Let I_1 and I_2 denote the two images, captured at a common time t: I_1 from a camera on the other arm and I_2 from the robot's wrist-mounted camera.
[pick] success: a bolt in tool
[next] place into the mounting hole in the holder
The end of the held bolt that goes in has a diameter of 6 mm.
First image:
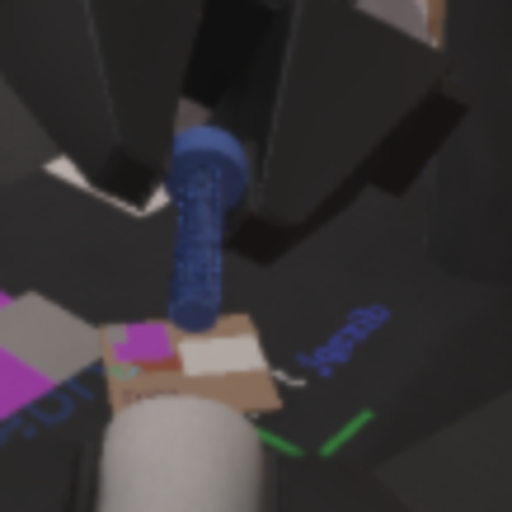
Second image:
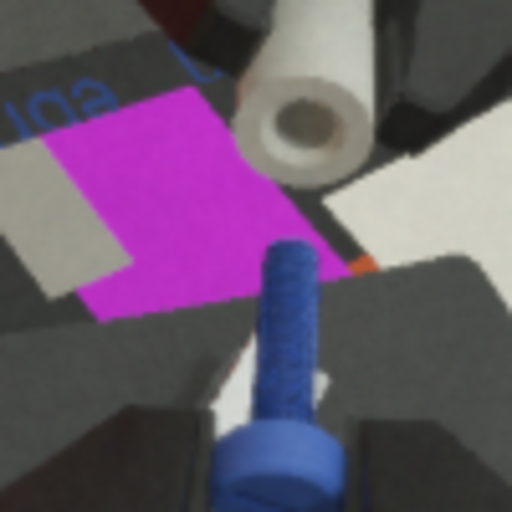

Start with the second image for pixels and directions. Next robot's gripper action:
It's lined up and straight, so push it straight in.
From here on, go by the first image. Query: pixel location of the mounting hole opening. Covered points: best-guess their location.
[183, 448]
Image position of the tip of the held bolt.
[193, 317]
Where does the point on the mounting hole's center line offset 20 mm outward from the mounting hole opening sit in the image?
[191, 320]
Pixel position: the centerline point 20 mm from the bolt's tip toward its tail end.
[201, 214]
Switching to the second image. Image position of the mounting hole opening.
[303, 132]
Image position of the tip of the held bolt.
[291, 256]
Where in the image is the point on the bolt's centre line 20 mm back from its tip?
[282, 399]
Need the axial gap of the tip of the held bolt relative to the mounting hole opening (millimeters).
21.2
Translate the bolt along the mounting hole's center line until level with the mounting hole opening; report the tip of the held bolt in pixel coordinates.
[299, 135]
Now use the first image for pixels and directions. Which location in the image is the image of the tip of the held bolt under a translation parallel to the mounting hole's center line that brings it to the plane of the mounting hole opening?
[185, 451]
